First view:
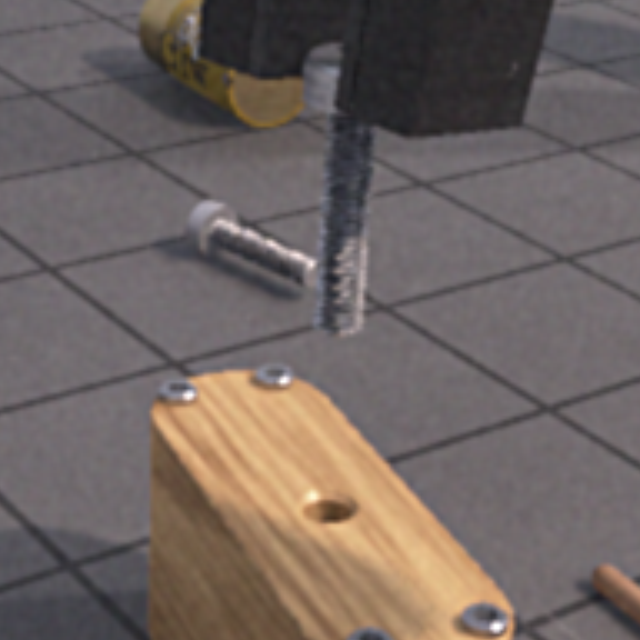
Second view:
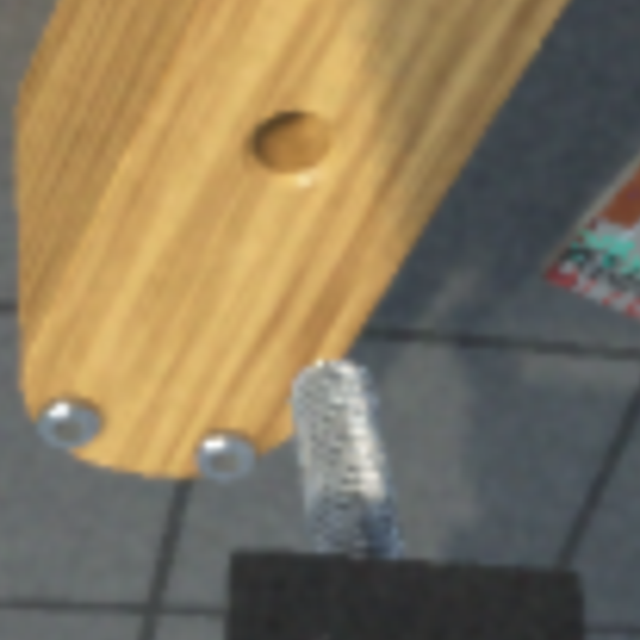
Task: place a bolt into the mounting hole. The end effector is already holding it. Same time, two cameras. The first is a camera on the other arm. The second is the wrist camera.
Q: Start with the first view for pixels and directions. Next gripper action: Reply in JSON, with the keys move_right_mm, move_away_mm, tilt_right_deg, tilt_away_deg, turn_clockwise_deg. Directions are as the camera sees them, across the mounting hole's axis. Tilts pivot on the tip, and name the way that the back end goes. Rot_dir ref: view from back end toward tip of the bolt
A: {"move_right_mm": 0.1, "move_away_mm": -0.1, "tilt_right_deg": 0, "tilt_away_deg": 0, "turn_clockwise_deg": 0}
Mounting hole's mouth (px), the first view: [327, 506]
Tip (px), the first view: [337, 326]
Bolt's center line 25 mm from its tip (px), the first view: [350, 128]
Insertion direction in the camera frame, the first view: [-0.05, 0.88, 0.47]
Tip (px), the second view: [331, 387]
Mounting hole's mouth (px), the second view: [293, 150]
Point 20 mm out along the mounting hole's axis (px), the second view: [322, 330]
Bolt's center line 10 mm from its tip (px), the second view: [348, 496]
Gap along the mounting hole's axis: 25.5 mm
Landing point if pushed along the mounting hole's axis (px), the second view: [292, 151]
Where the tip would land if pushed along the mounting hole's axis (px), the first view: [326, 506]
